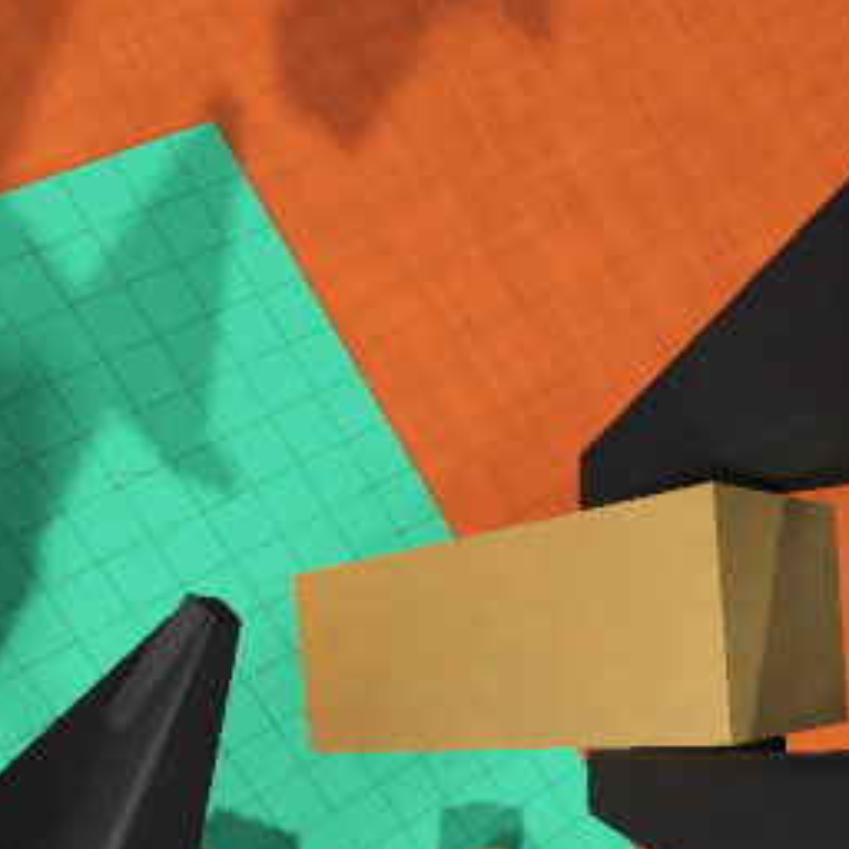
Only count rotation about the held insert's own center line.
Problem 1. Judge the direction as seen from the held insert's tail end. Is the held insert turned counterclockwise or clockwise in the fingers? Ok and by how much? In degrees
5° counterclockwise
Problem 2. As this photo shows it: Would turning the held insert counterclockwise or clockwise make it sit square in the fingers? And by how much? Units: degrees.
5° clockwise
